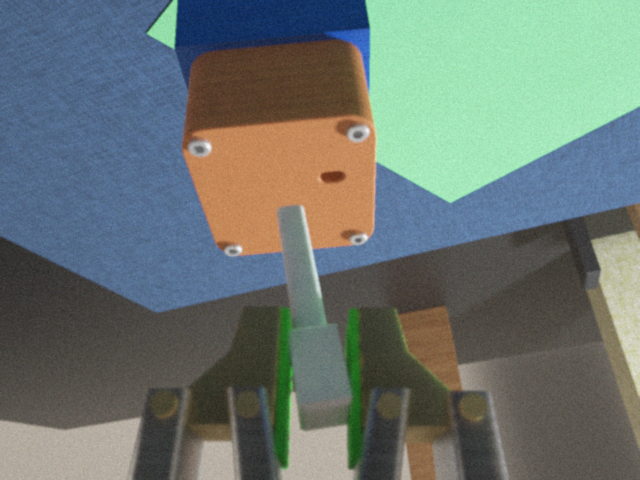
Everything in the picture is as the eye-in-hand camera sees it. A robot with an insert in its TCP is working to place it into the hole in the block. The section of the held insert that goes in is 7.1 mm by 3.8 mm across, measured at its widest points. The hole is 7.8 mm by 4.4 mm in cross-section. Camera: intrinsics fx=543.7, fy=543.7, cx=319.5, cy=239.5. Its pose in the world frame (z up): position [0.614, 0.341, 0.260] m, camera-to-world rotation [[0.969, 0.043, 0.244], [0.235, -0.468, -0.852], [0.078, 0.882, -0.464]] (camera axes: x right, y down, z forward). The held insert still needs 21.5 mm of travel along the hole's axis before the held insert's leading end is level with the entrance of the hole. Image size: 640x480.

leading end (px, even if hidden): (289, 209)
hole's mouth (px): (332, 177)
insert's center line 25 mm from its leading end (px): (302, 282)
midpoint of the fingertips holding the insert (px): (319, 322)
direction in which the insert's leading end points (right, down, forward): [-0.16, -0.71, 0.69]
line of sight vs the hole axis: 47°
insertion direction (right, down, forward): [-0.07, -0.80, 0.60]
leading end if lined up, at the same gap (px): (338, 233)
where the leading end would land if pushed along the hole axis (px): (287, 151)
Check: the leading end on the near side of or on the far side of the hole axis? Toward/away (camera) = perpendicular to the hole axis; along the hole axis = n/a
near side
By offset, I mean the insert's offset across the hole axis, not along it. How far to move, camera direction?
12 mm away from the camera.
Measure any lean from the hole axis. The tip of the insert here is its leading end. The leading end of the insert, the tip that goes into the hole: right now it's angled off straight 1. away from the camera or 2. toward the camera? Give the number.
1
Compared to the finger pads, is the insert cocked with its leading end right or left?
left
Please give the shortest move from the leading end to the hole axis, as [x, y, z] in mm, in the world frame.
[15.3, -8.2, 1.9]
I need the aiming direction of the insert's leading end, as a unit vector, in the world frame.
[-0.01, -0.29, -0.96]
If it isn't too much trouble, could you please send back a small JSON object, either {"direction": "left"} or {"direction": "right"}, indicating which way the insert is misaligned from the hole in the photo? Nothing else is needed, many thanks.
{"direction": "left"}
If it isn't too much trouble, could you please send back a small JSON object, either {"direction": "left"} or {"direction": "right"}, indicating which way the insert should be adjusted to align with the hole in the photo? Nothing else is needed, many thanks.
{"direction": "right"}
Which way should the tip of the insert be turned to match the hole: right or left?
Right
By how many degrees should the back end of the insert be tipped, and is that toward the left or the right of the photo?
5°, toward the left.
